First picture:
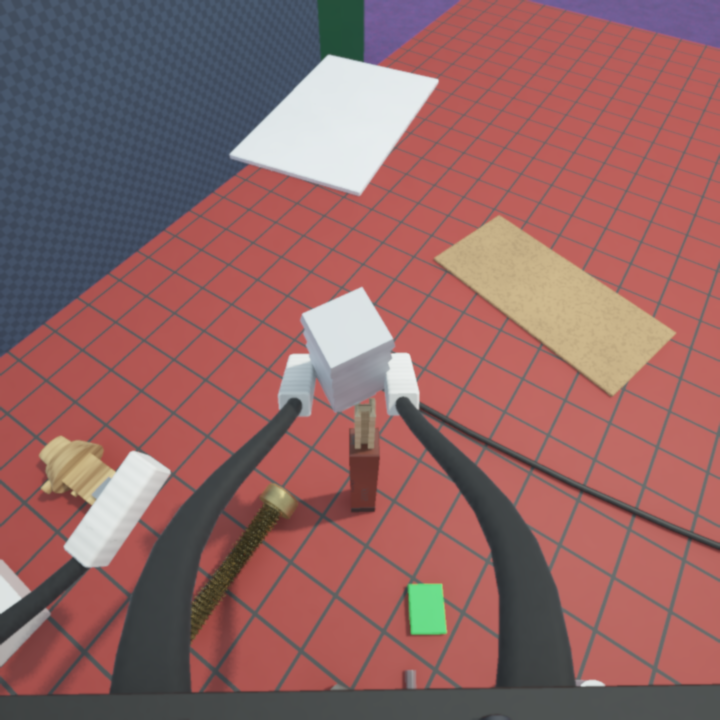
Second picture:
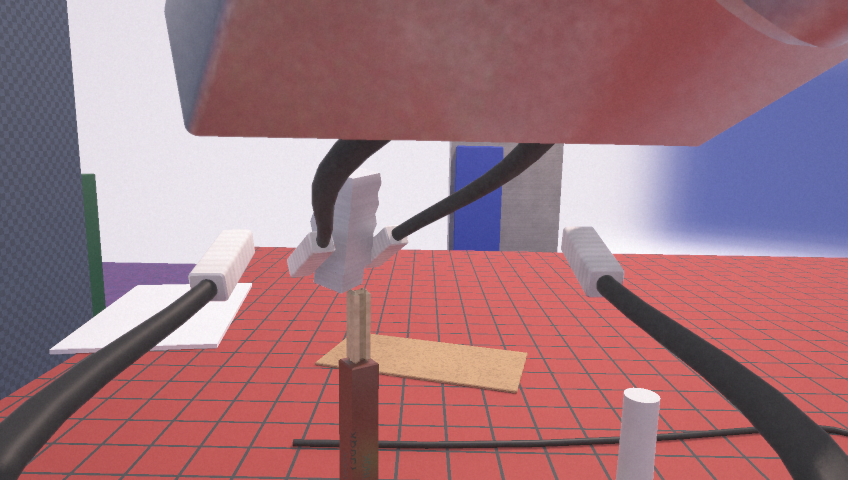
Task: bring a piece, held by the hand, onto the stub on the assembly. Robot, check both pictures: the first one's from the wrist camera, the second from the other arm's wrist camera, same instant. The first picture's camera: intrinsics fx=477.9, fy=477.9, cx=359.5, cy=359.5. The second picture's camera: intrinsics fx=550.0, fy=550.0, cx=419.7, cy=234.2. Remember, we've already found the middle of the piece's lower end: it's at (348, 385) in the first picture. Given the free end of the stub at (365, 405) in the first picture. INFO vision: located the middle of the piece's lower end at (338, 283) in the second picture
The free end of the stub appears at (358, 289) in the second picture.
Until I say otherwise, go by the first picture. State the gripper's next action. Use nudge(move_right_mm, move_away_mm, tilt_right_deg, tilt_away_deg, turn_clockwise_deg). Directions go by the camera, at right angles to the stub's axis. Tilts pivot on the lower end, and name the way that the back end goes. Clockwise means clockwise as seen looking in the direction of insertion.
nudge(5.6, -6.9, -1, 11, 27)
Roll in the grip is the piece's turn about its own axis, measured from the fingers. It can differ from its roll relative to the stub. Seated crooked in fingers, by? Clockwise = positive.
-27°
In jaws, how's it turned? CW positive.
-27°
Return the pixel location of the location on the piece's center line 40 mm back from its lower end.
(347, 337)
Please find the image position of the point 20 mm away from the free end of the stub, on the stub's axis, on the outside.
(365, 375)
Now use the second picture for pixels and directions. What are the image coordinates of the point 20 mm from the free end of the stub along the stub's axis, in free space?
(358, 240)
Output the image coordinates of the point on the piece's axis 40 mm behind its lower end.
(347, 187)
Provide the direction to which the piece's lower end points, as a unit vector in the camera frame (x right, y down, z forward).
[-0.13, 0.94, 0.32]
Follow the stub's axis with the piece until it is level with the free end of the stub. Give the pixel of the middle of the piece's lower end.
(338, 287)
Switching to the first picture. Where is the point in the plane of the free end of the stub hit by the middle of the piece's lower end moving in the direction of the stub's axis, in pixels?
(348, 388)
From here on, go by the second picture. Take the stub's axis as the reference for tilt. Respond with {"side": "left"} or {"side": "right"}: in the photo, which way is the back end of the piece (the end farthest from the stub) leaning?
{"side": "right"}
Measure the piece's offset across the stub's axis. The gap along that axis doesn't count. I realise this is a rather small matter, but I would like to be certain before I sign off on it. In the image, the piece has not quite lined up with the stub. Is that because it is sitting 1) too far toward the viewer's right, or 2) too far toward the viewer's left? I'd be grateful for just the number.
2
